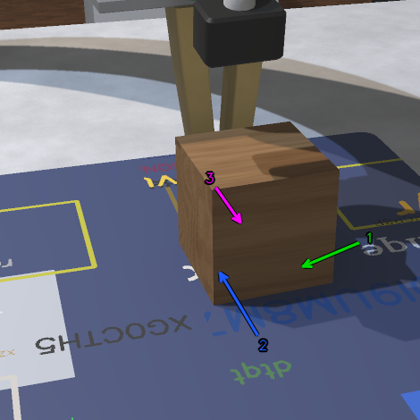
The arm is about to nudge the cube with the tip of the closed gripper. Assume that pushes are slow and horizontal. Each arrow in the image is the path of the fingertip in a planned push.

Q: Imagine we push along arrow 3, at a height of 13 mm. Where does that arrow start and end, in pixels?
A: From [216, 188] to [240, 222]

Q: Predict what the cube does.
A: It slides along with almost no turn.
